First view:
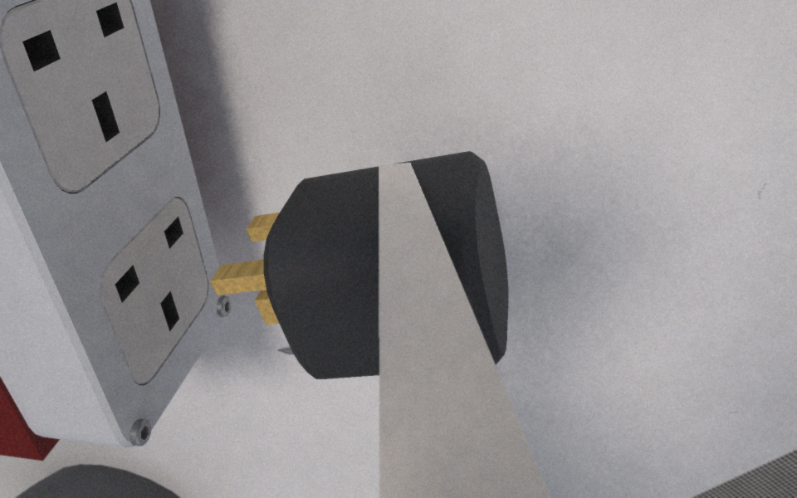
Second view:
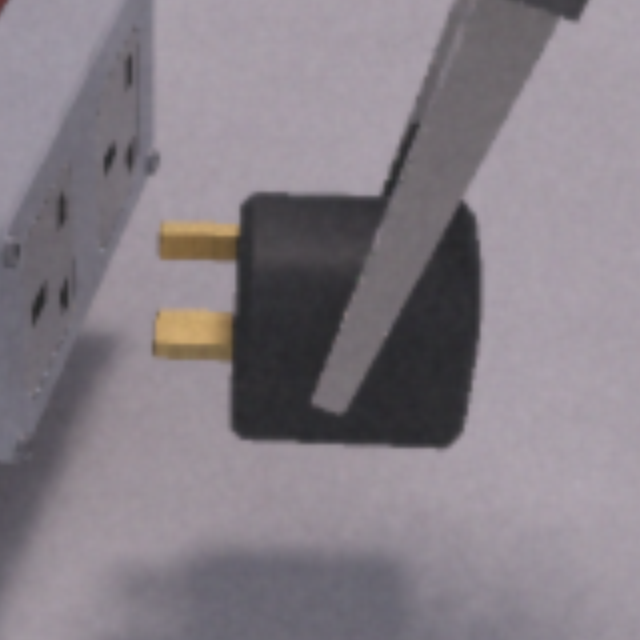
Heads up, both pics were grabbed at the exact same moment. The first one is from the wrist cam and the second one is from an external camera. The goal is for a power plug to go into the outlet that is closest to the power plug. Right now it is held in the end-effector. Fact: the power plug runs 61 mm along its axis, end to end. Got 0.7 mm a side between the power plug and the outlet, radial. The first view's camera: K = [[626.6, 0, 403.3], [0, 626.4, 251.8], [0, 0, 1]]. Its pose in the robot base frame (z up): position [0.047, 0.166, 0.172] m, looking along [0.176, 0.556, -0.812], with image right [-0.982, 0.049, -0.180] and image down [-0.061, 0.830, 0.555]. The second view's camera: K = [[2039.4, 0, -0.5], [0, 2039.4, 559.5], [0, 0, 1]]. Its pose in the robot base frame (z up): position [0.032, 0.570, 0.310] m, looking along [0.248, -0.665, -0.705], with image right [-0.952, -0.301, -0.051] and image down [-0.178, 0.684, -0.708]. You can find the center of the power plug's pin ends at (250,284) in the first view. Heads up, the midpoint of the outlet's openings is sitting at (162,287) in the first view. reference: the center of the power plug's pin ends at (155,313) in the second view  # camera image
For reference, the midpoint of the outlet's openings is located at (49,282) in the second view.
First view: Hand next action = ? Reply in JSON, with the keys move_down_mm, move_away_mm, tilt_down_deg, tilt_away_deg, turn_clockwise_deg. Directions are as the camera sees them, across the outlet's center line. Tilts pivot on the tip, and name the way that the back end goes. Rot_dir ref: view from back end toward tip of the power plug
{"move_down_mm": 2.5, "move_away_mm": -3.0, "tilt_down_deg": 10, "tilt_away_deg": 7, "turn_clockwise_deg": 0}
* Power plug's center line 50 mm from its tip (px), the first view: (446,261)
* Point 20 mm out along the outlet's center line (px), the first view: (237,293)
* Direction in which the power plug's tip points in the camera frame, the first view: [-0.96, 0.12, 0.27]
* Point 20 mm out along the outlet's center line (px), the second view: (146,296)
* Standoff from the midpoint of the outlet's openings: 21.8 mm
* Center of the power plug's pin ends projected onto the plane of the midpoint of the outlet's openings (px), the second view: (50,297)
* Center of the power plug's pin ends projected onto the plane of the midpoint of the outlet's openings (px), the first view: (170,278)

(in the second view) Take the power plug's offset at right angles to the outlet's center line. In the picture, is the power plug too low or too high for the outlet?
It's too low in the picture.

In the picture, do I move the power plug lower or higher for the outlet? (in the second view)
Move it higher in the picture.
